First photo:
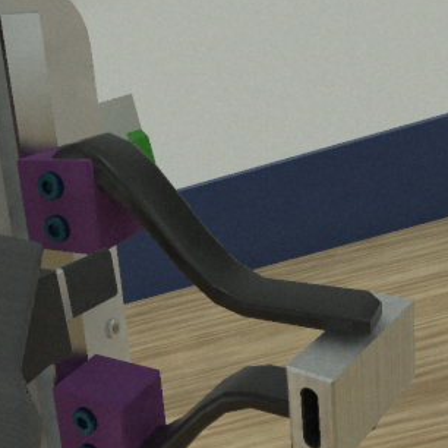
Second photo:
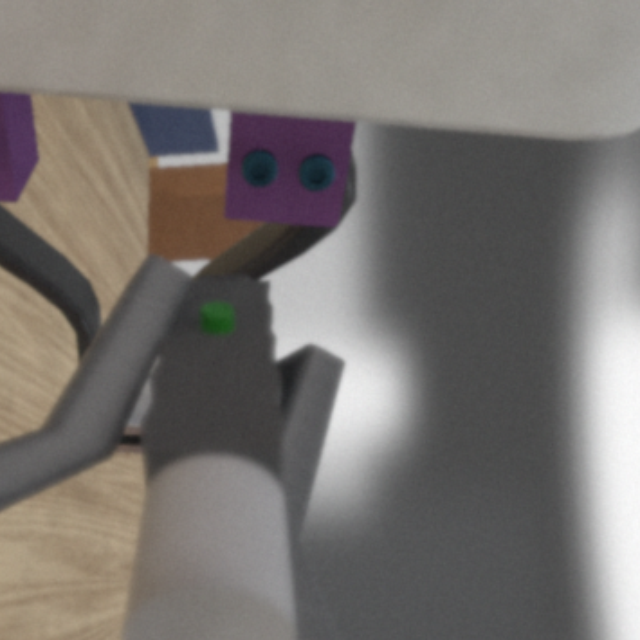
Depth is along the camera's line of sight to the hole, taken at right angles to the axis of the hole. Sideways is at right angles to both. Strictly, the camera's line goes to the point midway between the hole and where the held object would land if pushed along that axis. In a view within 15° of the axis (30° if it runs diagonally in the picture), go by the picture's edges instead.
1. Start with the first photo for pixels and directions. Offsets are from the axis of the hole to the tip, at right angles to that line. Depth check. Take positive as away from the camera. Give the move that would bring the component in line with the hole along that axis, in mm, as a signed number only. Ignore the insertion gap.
-14.1
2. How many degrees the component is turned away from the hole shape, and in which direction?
4.6° counterclockwise
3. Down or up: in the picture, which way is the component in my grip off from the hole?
up
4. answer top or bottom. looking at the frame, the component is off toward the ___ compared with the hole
top
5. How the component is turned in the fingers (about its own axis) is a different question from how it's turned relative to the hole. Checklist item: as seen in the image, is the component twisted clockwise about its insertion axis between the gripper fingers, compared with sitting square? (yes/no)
No
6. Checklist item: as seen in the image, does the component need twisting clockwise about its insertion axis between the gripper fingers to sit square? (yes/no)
Yes
